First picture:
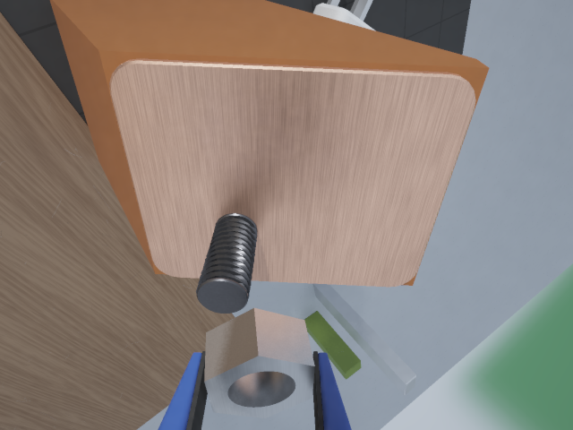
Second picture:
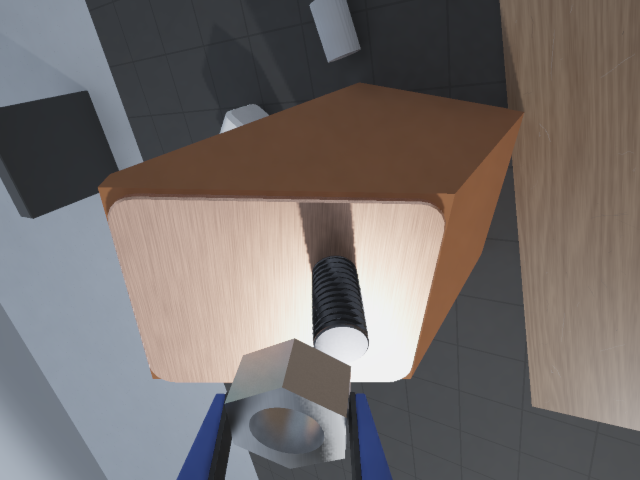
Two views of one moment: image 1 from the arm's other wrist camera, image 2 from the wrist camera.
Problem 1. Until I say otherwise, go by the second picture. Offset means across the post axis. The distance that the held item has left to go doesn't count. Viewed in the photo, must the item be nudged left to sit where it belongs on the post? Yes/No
No
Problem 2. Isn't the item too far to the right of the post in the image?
No
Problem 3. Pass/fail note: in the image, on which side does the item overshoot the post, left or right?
Left
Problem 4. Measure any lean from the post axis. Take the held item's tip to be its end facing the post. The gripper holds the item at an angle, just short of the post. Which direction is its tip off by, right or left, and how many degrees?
Right, 10 degrees
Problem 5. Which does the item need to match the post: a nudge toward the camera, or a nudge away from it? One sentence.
It needs a nudge away from the camera.
